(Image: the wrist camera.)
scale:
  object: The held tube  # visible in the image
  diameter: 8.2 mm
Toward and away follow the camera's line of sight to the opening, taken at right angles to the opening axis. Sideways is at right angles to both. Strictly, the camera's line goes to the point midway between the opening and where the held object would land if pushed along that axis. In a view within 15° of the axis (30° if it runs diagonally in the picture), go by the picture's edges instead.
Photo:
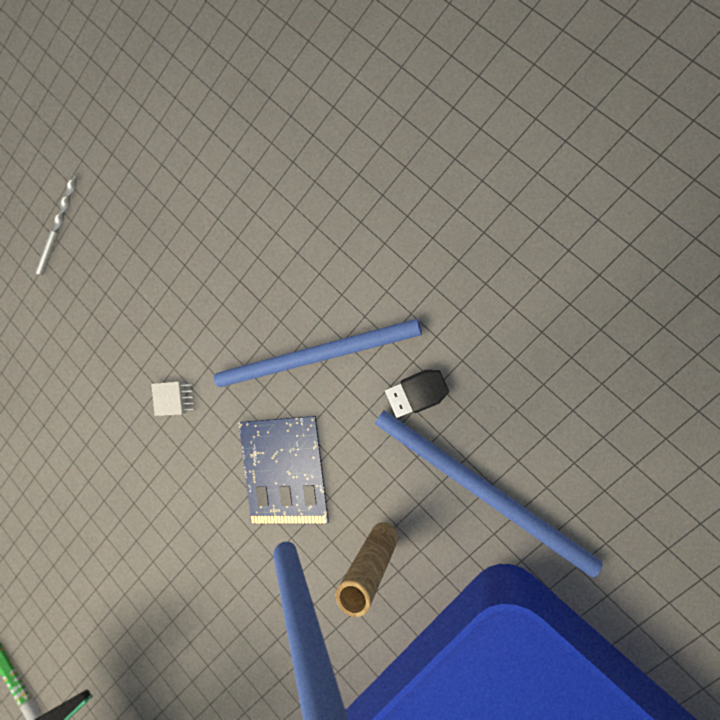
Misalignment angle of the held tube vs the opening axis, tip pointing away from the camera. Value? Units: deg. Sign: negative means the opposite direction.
21

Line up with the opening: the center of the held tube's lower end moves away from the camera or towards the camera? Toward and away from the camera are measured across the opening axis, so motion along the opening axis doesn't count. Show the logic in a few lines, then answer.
Tip at (285, 553), opening at (352, 599)
Gap along the axis ≈ 17.8 mm
Pushed straight in, it lands at (306, 530)
Its miss has a component of 23.6 px towards the camera
Scale that way ≈ 2.3 px/mm
Offset = 23.6 / 2.3 = 10.3 mm
Final answer: Away

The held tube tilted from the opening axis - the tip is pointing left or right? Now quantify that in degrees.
Left, 27°

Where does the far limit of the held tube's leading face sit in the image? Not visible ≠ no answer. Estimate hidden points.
(279, 564)

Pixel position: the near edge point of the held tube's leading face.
(290, 542)

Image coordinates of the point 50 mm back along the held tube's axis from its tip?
(309, 654)

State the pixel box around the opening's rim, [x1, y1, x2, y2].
[339, 585, 365, 613]

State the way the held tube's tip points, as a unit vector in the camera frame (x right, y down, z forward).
[-0.30, -0.02, 0.95]
